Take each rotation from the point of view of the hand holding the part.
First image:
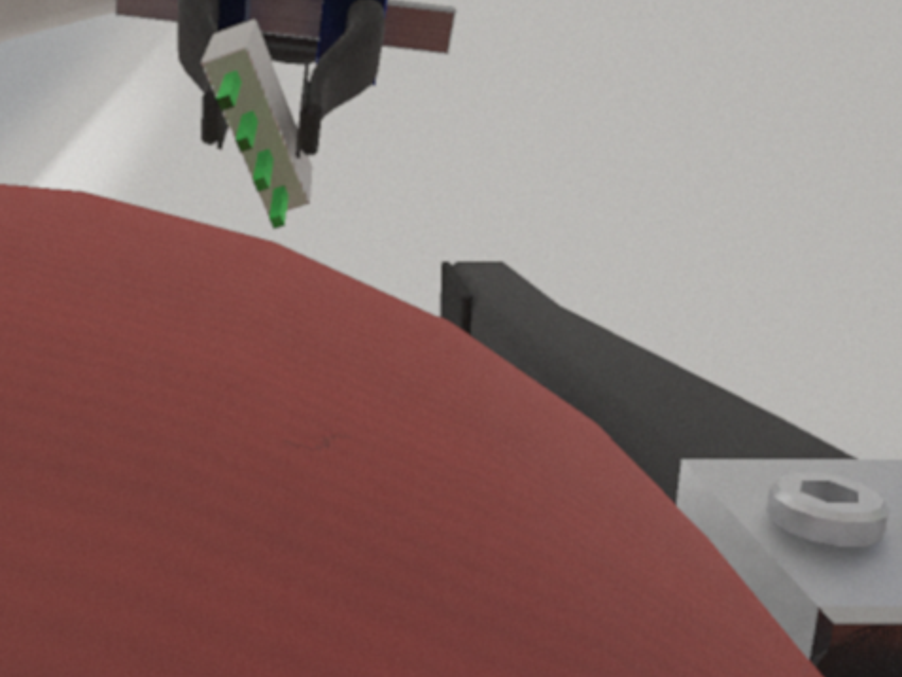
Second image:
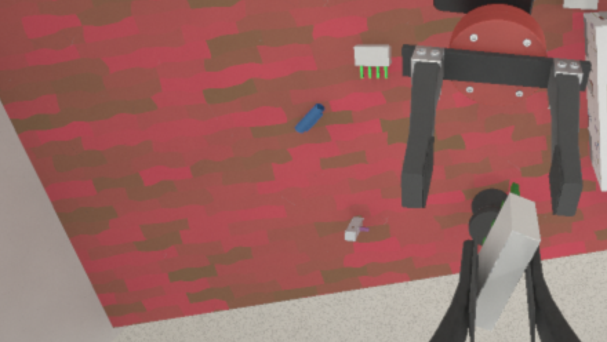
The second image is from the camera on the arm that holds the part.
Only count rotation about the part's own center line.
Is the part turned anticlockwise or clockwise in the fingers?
clockwise
